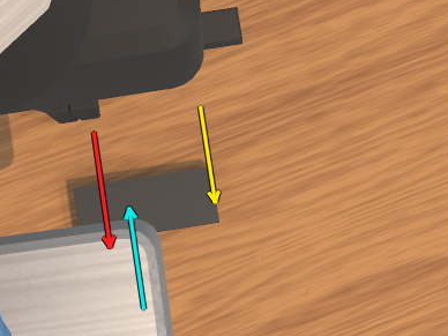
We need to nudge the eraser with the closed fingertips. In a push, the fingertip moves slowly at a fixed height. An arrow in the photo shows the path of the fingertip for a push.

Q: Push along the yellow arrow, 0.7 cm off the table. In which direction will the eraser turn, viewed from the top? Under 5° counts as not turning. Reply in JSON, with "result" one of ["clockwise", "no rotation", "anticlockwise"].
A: {"result": "clockwise"}
